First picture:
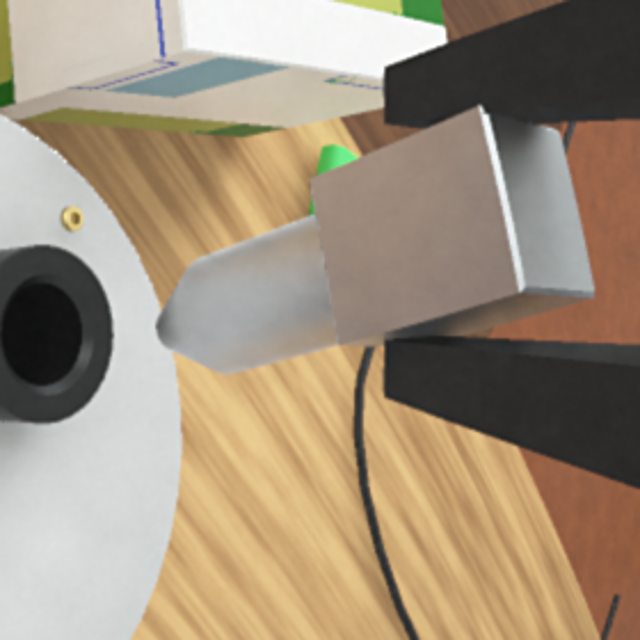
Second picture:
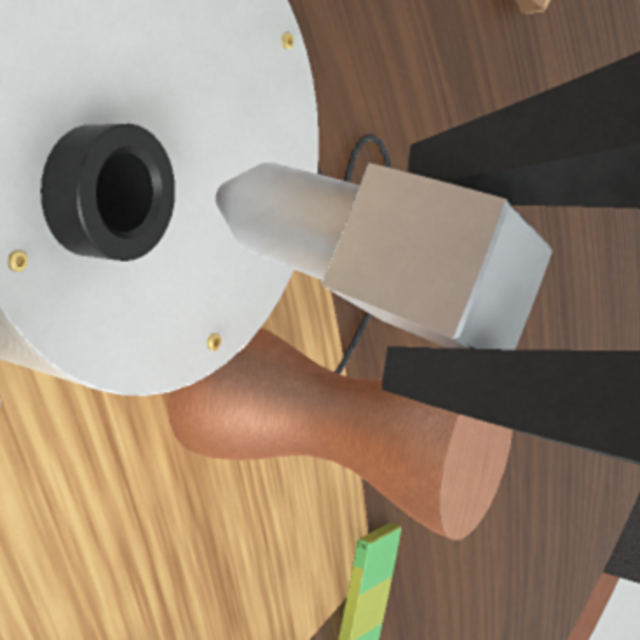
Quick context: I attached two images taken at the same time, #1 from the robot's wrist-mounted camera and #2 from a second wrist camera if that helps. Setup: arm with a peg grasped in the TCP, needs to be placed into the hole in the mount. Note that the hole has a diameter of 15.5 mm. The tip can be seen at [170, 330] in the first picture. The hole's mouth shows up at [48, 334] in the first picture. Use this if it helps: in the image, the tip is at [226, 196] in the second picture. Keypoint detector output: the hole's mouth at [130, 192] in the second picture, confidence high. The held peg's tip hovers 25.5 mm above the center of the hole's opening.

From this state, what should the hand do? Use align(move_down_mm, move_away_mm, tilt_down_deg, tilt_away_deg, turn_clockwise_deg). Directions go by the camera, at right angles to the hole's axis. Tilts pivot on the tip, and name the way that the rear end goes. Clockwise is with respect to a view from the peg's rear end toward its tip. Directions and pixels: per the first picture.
align(0.1, -1.0, 11, -3, 0)
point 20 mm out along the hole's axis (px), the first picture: [137, 331]
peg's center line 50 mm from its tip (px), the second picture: [468, 276]
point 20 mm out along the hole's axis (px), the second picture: [206, 196]
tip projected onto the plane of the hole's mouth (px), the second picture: [126, 191]
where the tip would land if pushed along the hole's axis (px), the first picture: [53, 333]
